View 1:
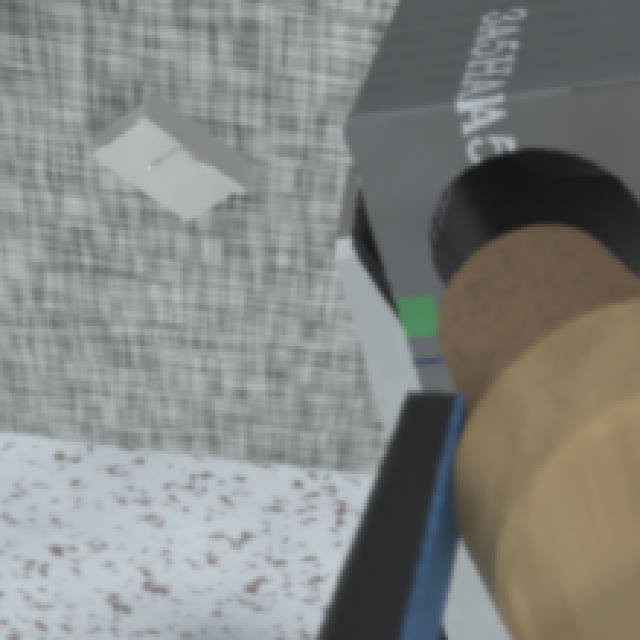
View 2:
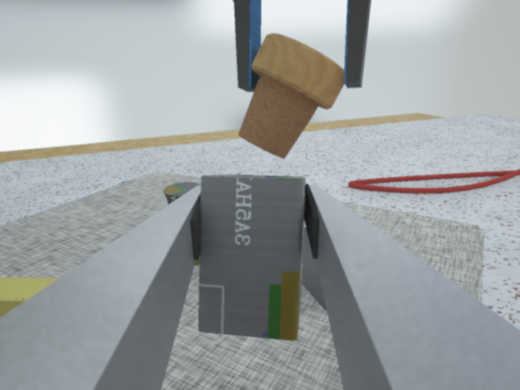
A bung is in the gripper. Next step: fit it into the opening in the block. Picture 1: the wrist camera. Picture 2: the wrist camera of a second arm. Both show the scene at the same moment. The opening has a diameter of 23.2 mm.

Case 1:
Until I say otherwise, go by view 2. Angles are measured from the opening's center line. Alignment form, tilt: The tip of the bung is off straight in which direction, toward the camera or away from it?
The tip is off straight by 9° away from the camera.
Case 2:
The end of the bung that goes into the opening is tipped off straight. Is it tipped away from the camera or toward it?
away
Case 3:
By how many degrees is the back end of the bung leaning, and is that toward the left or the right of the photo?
25°, toward the right.
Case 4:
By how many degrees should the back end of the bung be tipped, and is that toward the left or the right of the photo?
25°, toward the left.
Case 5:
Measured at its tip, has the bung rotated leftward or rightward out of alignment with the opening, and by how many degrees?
Leftward, 25°
